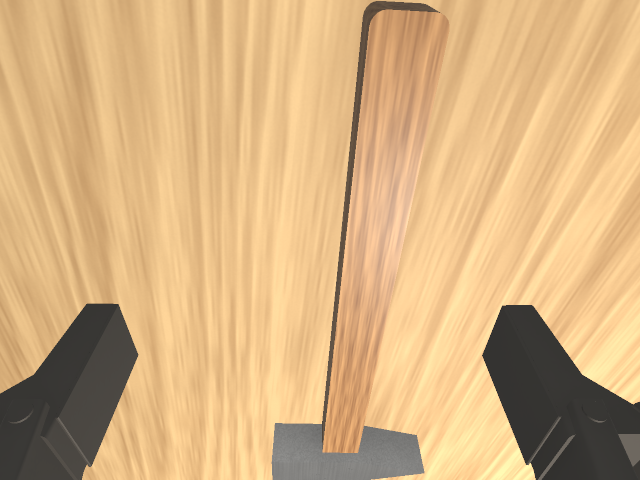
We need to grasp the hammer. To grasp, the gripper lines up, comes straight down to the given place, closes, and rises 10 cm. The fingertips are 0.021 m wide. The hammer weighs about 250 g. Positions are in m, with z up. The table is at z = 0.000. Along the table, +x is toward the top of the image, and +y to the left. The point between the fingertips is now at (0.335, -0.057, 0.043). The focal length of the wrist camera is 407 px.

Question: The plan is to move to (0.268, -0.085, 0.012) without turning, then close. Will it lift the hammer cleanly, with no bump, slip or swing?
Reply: Yes
